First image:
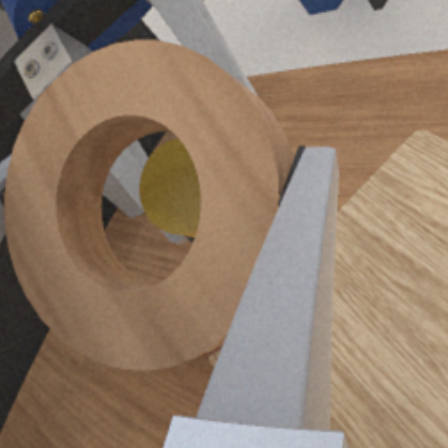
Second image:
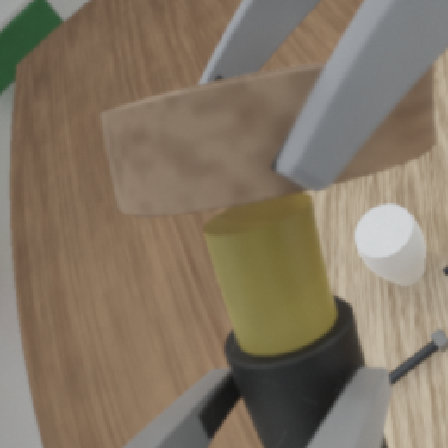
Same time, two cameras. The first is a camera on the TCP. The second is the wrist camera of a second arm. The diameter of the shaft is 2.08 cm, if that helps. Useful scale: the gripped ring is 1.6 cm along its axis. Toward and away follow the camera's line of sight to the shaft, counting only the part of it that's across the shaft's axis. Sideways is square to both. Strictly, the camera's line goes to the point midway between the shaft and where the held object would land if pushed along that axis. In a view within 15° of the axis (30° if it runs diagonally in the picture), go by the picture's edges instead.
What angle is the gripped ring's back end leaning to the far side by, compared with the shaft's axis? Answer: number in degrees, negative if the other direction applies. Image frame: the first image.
-0.8
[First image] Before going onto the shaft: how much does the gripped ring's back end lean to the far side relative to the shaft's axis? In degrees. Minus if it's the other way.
-0.8
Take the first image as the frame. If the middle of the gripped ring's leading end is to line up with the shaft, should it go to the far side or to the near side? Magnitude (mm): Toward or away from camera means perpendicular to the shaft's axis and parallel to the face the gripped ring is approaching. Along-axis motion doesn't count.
Far side, 1.5 mm
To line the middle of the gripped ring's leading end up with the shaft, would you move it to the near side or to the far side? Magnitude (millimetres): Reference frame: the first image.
Far side, 1.5 mm
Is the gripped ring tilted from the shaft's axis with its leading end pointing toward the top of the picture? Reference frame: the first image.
Yes
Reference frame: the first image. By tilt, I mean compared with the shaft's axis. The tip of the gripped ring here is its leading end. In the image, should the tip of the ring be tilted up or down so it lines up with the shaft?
down
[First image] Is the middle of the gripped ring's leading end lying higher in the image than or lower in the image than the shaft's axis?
Lower
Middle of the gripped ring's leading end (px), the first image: (163, 207)
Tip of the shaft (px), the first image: (180, 185)
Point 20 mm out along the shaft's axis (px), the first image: (134, 170)
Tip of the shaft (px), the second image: (257, 211)
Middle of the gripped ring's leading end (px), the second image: (275, 161)
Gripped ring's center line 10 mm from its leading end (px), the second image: (269, 107)
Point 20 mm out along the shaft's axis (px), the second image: (235, 103)
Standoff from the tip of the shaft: 7.7 mm
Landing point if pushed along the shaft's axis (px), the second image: (283, 201)
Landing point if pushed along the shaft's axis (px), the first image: (180, 211)
